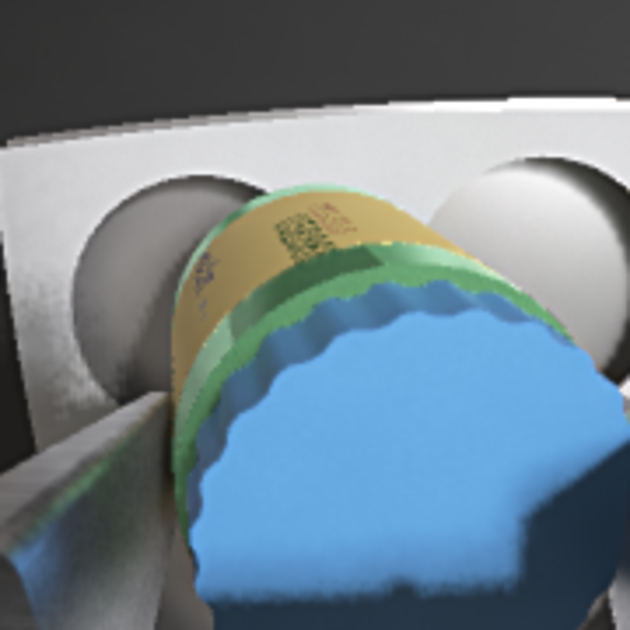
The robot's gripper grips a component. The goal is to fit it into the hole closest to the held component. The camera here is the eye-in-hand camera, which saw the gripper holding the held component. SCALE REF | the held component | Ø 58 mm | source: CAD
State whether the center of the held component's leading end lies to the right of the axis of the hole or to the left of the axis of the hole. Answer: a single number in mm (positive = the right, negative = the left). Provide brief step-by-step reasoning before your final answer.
Leading end at [315, 324], hole at [202, 314]
Gap along the axis ≈ 8.5 mm
Pushed straight in, it lands at [316, 314]
Its miss has a component of 114.2 px to the right
Scale that way ≈ 4.68 px/mm
Offset = 114.2 / 4.68 = 24.4 mm
Final answer: 24.4

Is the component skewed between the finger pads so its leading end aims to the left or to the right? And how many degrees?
14 degrees left

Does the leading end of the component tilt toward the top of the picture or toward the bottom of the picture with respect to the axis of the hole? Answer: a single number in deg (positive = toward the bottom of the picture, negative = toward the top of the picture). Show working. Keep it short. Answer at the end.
Leading end at [315, 324]
50 mm back along its center line: [370, 426]
If it were straight, that would be at [309, 409]
The difference has a component of 20.2 px toward the bottom of the picture
At about 6.38 px/mm, that's 20.2 / 6.38 = 3.2 mm
Its back end leans asin(3.2 / 50) = 4° that way, so its leading end points toward the top of the picture
Final answer: -4

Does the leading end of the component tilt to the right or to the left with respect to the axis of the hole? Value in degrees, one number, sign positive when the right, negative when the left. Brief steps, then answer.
Leading end at [315, 324]
50 mm back along its center line: [370, 426]
If it were straight, that would be at [309, 409]
The difference has a component of 60.9 px to the right
At about 6.82 px/mm, that's 60.9 / 6.82 = 8.9 mm
Its back end leans asin(8.9 / 50) = 10° that way, so its leading end points to the left
Final answer: -10
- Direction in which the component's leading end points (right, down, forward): [-0.24, -0.36, 0.90]
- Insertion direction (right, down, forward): [-0.06, -0.31, 0.95]
